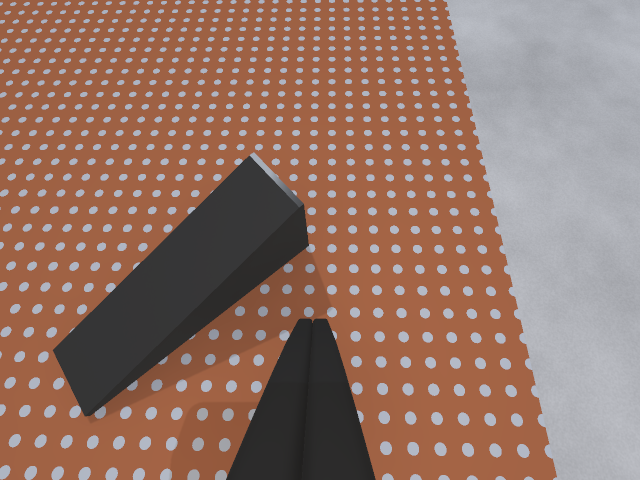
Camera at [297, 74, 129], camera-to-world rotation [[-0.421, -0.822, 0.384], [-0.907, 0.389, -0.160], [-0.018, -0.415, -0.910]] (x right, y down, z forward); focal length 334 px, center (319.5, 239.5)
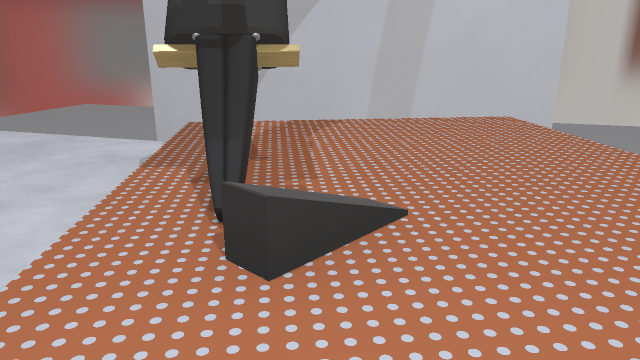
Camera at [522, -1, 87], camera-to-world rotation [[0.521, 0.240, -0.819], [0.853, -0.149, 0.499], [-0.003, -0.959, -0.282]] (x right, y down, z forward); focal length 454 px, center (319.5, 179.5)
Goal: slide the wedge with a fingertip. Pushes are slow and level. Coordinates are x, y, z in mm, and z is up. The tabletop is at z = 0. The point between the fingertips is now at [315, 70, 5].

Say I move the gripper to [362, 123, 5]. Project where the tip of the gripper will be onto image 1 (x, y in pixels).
[139, 283]

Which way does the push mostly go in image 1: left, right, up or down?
left

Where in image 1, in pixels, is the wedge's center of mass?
[211, 263]

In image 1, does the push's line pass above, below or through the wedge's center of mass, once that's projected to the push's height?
Below it

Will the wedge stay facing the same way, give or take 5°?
No
